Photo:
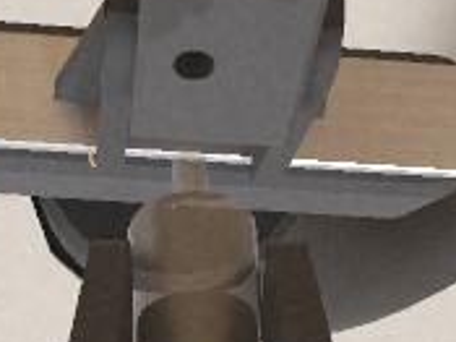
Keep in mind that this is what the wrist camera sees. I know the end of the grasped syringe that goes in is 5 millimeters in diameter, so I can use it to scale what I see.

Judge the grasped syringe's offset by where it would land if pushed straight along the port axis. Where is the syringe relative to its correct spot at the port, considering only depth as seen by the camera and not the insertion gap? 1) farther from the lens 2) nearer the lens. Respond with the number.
2
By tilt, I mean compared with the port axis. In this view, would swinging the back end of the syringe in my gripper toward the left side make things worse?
No
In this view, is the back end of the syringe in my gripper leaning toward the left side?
No
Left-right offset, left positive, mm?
0.6 mm
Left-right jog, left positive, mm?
-0.6 mm
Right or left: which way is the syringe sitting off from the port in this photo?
left
